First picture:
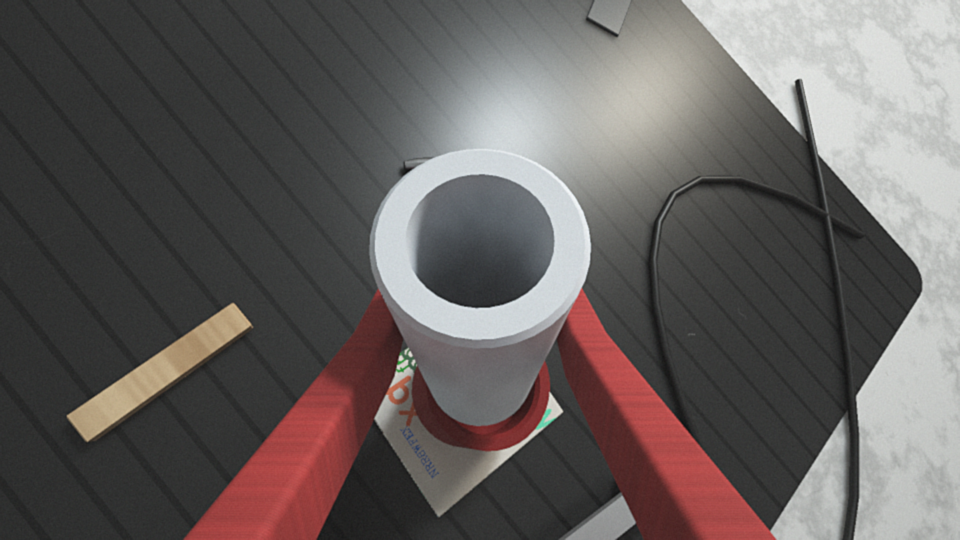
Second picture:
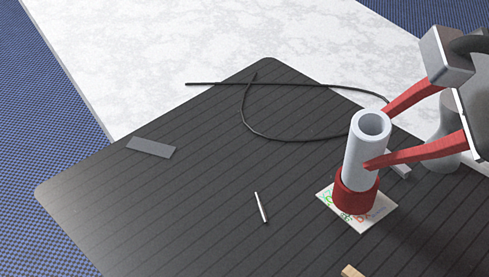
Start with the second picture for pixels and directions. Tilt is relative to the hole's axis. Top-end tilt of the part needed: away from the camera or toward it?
The top end needs tilting 17° away from the camera.
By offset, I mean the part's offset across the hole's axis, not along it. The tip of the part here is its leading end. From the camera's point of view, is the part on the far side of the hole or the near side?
The near side
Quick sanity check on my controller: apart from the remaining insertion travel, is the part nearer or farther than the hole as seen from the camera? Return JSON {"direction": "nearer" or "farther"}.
{"direction": "nearer"}
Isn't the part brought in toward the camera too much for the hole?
Yes
